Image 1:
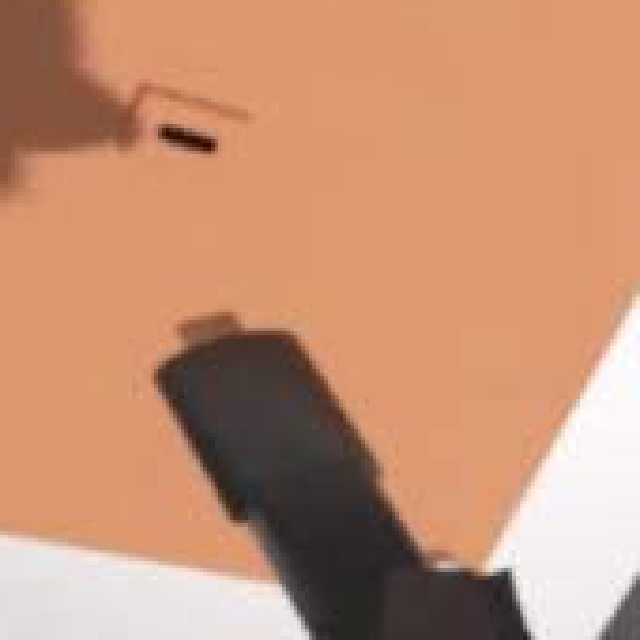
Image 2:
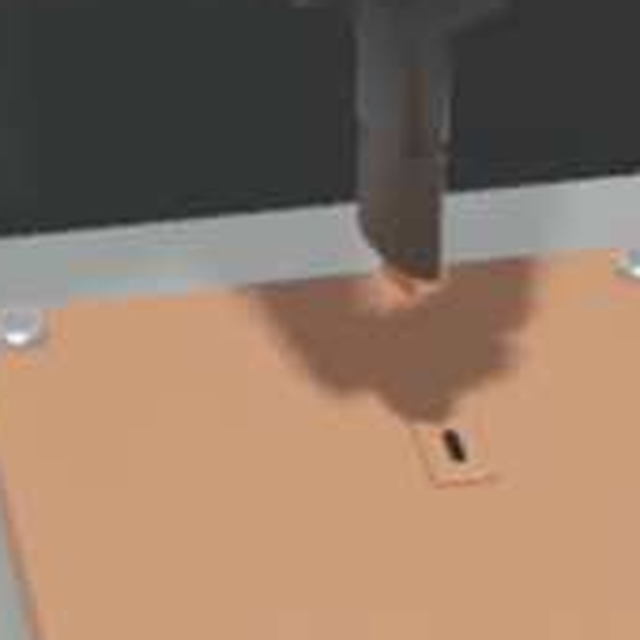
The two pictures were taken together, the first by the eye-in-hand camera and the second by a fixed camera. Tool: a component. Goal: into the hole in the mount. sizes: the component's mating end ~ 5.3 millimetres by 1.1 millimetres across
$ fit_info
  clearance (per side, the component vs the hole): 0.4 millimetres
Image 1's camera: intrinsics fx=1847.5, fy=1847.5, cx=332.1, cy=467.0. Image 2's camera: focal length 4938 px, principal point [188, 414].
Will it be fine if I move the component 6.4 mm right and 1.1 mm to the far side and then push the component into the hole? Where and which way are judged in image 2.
Not yet. Tilt the component's rear end 11° to the far side, pivoting on its tip. Turn it 25° clockwise, as seen from its rear end. Then make that move, and push it straight in.
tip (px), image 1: [204, 320]
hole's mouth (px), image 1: [187, 139]
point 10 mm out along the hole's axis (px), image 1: [210, 191]
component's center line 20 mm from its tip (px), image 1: [297, 478]
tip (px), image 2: [397, 281]
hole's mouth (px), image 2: [454, 446]
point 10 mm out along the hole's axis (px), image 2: [457, 367]
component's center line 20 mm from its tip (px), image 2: [401, 138]
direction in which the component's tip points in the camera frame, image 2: [0.01, 0.69, 0.72]
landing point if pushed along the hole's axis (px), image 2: [393, 450]
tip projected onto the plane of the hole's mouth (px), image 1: [157, 200]
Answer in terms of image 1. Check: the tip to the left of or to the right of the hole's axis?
left
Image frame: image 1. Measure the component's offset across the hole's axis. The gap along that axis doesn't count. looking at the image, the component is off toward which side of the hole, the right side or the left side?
the left side
